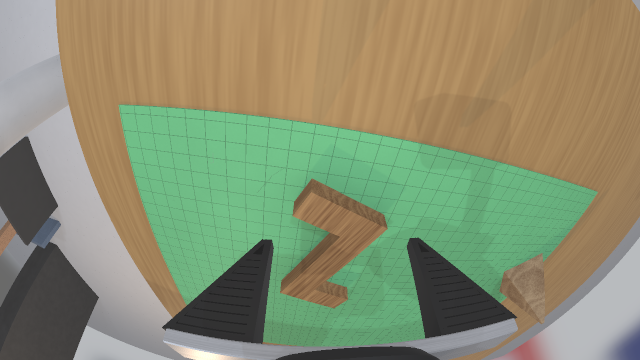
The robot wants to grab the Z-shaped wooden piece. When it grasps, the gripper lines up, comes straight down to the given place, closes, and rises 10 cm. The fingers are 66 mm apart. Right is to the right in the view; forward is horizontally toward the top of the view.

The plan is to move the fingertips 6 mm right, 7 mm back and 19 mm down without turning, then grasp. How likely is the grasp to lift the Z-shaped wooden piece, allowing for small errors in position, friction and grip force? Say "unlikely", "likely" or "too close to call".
too close to call

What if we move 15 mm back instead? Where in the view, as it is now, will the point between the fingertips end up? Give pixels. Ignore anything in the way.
(340, 262)
